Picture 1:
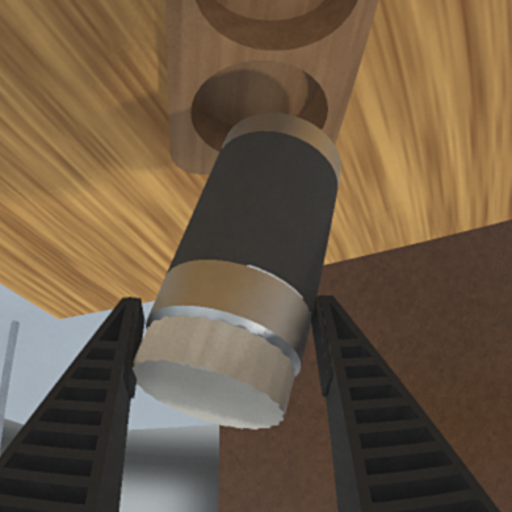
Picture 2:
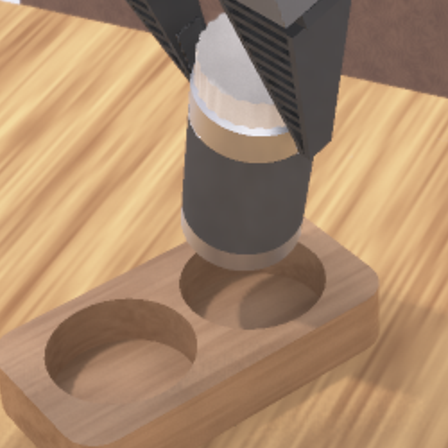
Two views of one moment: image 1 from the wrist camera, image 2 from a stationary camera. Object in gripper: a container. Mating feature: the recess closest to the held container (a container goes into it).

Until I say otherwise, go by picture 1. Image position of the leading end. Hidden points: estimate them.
(282, 158)

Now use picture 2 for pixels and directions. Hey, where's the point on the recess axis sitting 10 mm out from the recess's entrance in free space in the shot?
(251, 257)

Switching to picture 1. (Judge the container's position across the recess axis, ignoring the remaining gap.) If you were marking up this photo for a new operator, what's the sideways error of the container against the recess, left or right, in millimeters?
Right, 6.8 mm

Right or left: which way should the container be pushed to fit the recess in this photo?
It should be pushed to the left.

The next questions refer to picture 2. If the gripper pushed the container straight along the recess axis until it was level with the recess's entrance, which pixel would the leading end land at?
(243, 267)

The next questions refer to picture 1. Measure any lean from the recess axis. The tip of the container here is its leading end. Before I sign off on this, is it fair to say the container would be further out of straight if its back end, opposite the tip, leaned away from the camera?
No

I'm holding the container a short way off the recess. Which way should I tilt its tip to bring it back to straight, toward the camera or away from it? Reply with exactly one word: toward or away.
toward

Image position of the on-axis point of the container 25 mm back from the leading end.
(266, 209)

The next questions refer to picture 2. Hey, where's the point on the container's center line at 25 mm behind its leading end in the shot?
(246, 180)

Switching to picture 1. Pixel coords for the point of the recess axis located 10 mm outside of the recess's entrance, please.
(261, 133)

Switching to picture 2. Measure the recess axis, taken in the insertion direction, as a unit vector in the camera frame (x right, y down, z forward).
[0.05, 0.81, 0.58]

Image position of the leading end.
(241, 223)

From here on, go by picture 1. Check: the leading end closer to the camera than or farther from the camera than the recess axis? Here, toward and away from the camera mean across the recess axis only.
Farther

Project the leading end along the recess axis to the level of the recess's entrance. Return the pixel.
(278, 118)

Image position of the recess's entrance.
(259, 114)

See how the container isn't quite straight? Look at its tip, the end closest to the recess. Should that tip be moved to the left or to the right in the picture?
Left

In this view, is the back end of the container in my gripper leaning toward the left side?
Yes

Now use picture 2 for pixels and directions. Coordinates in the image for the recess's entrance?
(252, 279)
